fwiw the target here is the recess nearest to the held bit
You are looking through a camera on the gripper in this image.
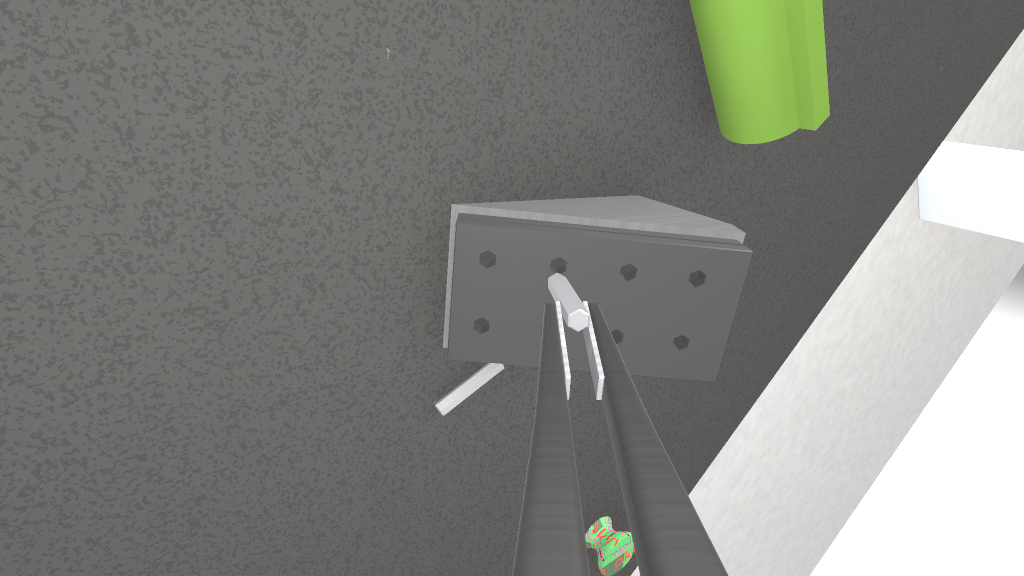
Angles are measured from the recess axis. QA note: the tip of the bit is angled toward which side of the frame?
Left
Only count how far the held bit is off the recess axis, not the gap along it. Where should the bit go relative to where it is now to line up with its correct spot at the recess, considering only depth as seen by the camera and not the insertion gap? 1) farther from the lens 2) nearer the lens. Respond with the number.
1
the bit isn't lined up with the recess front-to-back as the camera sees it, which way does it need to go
back, away from the camera
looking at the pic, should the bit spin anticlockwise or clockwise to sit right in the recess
clockwise
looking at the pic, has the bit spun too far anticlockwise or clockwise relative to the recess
anticlockwise
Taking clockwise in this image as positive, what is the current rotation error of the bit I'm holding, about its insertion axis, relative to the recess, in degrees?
-5°
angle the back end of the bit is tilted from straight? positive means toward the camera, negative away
+3°
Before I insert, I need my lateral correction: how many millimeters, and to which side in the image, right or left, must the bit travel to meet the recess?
2 mm, right
